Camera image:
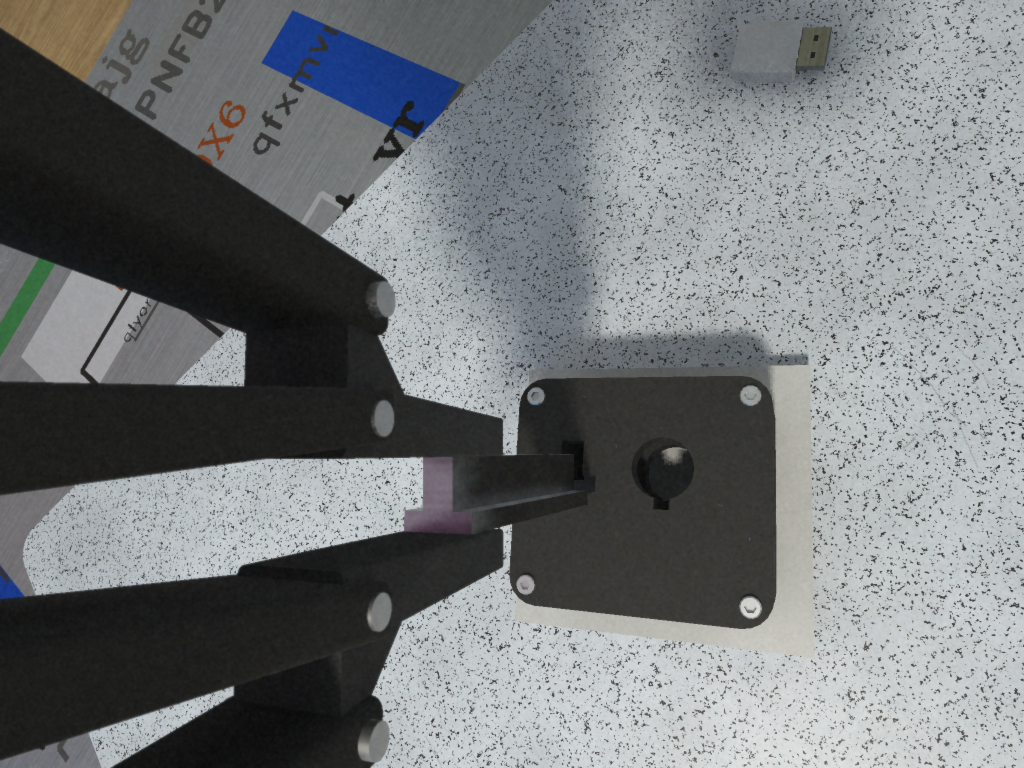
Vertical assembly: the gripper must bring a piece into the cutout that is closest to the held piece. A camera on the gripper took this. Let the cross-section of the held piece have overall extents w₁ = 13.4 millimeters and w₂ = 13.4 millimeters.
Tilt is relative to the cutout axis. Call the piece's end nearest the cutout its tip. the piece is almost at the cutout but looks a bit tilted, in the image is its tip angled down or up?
its tip is angled up.
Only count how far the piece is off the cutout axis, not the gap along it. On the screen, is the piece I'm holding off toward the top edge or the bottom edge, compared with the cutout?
bottom
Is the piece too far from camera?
No
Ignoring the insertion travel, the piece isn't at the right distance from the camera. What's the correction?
Move it farther from the camera.
